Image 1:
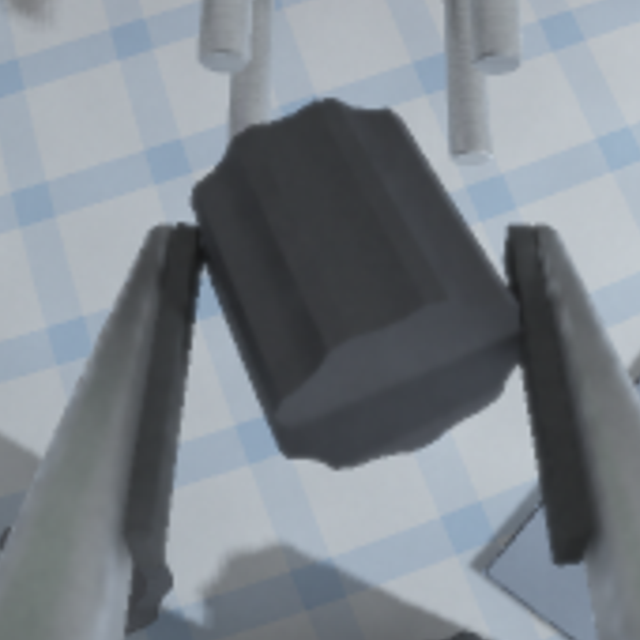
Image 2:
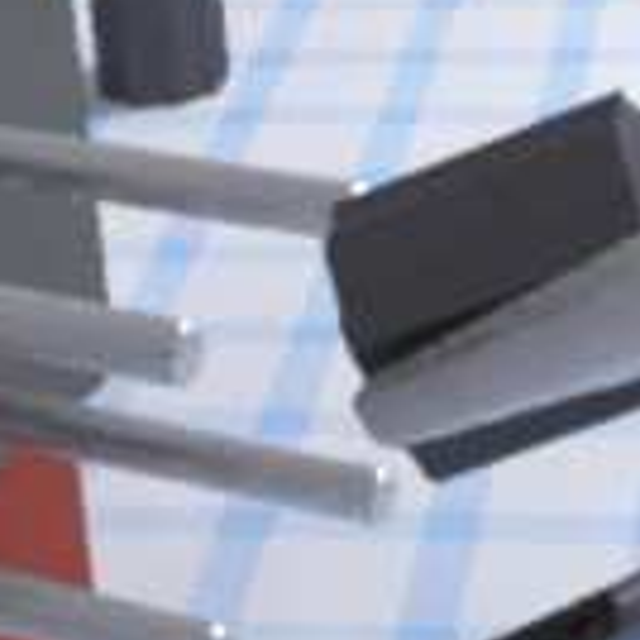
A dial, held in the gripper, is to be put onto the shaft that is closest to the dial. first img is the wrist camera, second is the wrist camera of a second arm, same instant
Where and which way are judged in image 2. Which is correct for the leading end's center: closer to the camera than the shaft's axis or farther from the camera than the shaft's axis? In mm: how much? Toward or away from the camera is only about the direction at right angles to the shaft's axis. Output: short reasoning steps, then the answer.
Image 2: leading end at (389, 342), shaft at (189, 355)
Image 1: leading end at (304, 189), shaft at (223, 63)
Let g be the gap along the axis, d the offset away from image 2's camera, and s the offset downward in image 2
s ≈ -3.9 mm
In image 2 it looks 14.9 mm out along the axis: 0.86 g + 0.51 d + 0.01 s = 14.9
In image 1 it looks 8.4 mm across the axis (right is positive): 0.92 d - 0.4 s = 8.4
Solving: g = 13.0 mm, d = 7.4 mm
So: Farther, 7.4 mm
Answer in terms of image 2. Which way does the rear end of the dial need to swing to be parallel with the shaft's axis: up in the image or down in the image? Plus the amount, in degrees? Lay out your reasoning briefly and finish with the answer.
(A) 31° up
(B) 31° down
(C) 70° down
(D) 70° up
Leading end at (389, 342)
10 mm back along its center line: (506, 297)
If it were straight, that would be at (504, 364)
The difference has a component of 66.9 px up in the image
At about 13.19 px/mm, that's 66.9 / 13.19 = 5.1 mm
Its rear end leans asin(5.1 / 10) = 31° that way, so its leading end points down in the image
So: B
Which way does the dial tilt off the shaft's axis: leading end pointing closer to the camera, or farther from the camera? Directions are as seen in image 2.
Closer
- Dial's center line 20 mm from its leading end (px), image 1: (388, 353)
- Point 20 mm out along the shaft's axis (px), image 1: (213, 259)
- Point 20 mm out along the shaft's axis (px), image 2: (418, 401)
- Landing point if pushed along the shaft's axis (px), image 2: (246, 315)
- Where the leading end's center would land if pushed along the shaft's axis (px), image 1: (307, 66)
